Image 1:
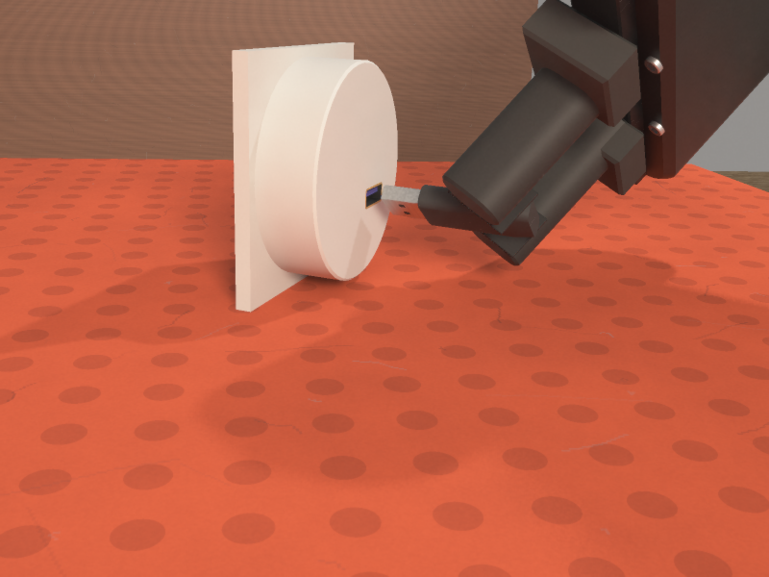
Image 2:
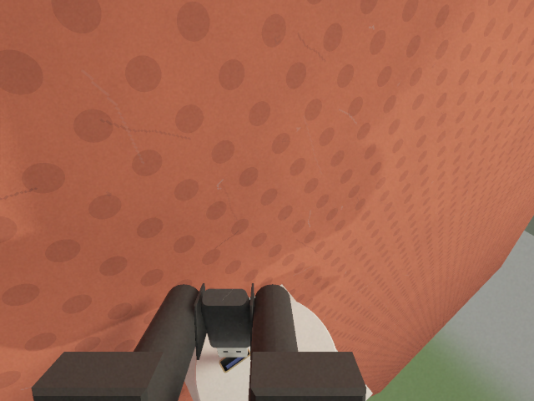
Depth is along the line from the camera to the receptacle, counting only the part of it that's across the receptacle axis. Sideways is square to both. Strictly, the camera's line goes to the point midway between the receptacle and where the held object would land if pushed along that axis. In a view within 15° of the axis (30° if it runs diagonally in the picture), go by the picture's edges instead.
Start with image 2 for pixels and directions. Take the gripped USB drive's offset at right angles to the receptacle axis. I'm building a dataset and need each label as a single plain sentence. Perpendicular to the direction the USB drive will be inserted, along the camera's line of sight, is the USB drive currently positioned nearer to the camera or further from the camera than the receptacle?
It is positioned further from the camera.
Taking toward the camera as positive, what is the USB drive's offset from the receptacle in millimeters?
-0.9 mm
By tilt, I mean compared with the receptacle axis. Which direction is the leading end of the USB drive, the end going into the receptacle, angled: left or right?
left
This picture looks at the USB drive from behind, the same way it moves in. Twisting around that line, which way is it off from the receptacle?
Clockwise.
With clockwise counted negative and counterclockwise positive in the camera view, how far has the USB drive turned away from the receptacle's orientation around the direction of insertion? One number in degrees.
-34.6°
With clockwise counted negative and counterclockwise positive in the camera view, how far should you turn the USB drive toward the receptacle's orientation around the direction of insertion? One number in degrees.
+34.6°
